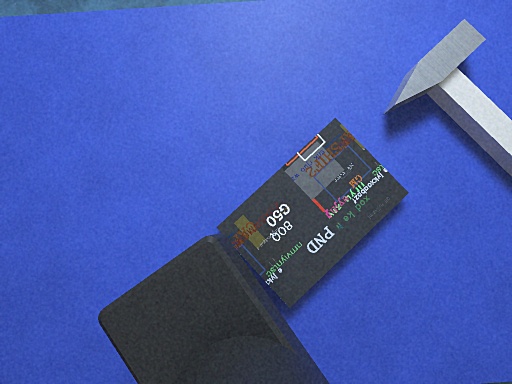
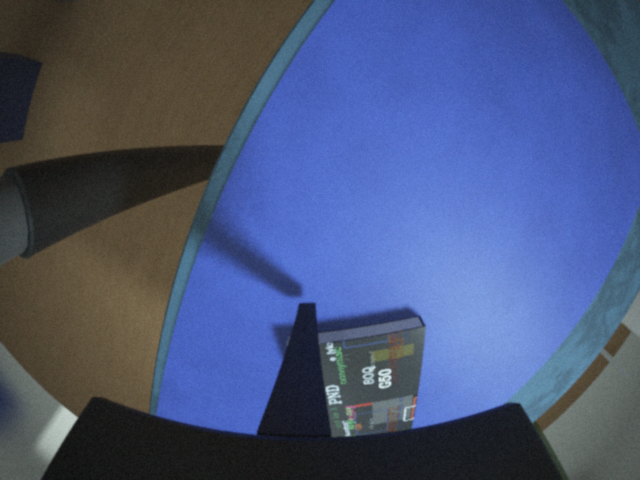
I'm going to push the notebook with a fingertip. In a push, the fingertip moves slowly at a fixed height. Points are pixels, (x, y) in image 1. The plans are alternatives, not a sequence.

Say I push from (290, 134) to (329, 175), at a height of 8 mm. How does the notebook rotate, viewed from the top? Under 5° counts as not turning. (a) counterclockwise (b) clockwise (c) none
b

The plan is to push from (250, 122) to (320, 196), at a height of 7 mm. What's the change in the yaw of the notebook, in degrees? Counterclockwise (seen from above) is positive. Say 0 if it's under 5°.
-16

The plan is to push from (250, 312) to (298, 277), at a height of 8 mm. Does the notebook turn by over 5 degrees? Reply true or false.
true

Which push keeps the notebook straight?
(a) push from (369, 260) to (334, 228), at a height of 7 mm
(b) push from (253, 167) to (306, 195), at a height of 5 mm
(a)

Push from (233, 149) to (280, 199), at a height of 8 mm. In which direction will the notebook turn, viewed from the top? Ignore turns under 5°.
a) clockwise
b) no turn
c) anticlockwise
c

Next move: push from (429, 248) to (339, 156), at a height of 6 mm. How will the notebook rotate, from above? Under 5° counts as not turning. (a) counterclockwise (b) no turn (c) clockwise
a

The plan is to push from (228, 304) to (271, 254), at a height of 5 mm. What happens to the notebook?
It slides along with almost no turn.

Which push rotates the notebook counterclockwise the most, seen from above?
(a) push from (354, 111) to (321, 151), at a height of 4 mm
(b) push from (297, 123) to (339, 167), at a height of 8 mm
(a)

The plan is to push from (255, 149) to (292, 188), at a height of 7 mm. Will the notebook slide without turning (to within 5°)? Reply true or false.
true

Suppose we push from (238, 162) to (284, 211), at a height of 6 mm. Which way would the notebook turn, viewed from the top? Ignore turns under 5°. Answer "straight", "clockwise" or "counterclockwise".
counterclockwise
